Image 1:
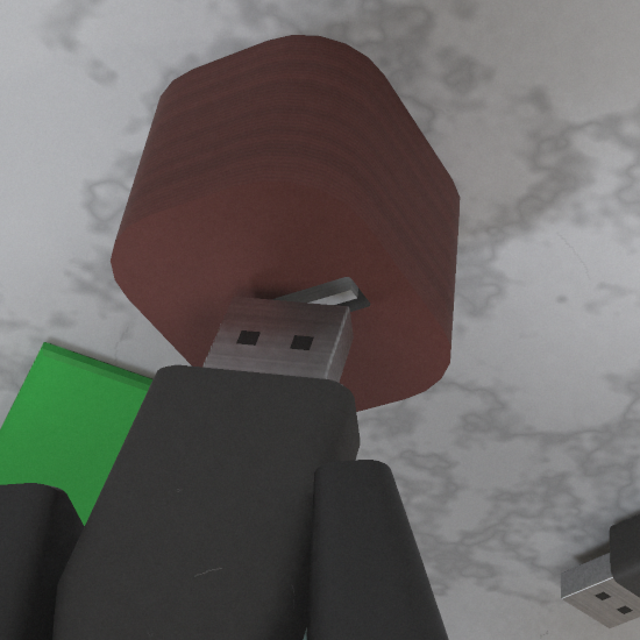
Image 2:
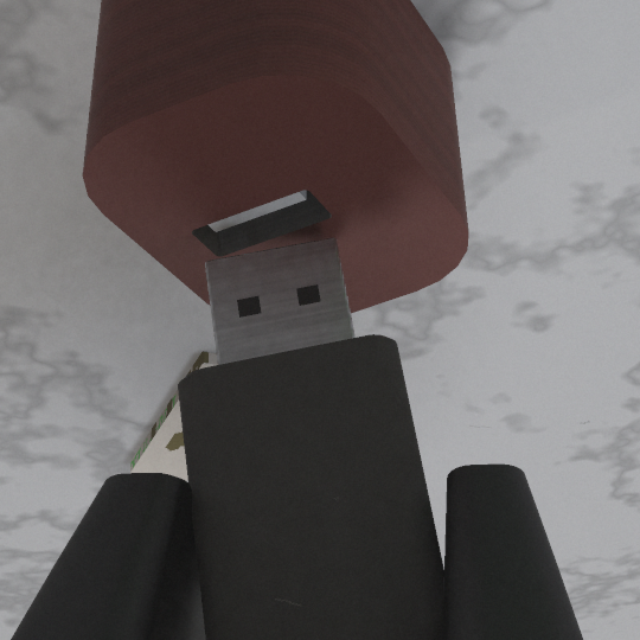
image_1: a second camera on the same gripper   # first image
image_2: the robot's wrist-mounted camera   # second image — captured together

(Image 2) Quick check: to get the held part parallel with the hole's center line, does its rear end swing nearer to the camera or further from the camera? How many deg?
4 deg nearer

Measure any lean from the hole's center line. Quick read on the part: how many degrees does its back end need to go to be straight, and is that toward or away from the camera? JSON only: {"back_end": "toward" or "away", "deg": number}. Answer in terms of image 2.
{"back_end": "toward", "deg": 4}
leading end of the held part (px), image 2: (273, 260)
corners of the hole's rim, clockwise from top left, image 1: (243, 307), (349, 275), (372, 305), (268, 336)

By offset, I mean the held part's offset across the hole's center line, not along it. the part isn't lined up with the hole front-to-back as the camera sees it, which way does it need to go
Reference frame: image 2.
forward, toward the camera

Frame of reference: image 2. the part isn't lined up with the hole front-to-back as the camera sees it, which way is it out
back, away from the camera
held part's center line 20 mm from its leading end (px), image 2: (305, 457)

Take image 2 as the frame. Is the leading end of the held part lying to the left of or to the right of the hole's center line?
right

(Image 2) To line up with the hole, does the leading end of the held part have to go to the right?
no

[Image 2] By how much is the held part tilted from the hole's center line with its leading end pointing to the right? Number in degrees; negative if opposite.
-8

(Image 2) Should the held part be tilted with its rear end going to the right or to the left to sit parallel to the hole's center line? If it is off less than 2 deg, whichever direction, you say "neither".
left

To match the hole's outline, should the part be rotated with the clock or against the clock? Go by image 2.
against

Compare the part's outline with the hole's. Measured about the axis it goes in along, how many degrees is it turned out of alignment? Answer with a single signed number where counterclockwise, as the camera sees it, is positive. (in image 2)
-23 degrees
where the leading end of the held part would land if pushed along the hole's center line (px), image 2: (273, 235)
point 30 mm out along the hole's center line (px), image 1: (265, 568)
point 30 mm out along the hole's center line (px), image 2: (260, 522)
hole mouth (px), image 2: (261, 224)
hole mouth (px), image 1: (307, 306)
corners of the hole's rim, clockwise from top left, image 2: (189, 231), (307, 188), (333, 217), (218, 257)
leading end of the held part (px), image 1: (293, 316)
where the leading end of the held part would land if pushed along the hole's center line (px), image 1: (297, 294)
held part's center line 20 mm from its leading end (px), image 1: (234, 472)
